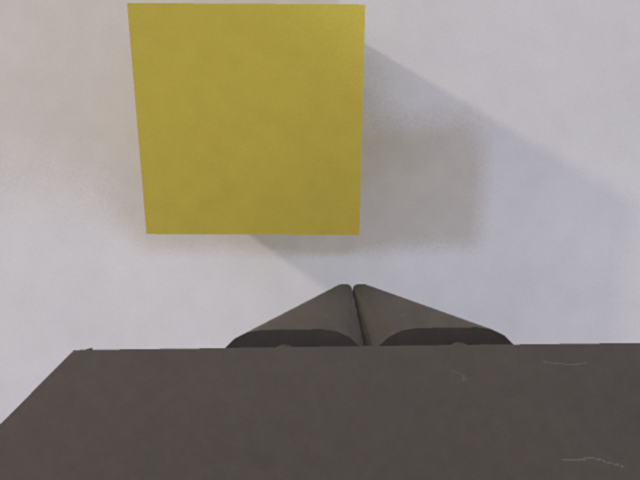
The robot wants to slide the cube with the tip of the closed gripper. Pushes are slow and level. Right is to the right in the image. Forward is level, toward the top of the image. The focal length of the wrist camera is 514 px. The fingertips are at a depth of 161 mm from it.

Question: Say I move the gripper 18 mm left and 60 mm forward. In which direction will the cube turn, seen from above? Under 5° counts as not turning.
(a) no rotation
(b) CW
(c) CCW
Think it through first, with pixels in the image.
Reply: The push goes from (352, 299) to (290, 102).
In the image, it goes mostly up.
The center of mass is at (261, 121). Projected to the push's height, it's at (257, 123).
The push's line passes right of the center of mass.
Pushing up, right of the center of mass, turns it counterclockwise.
Answer: c
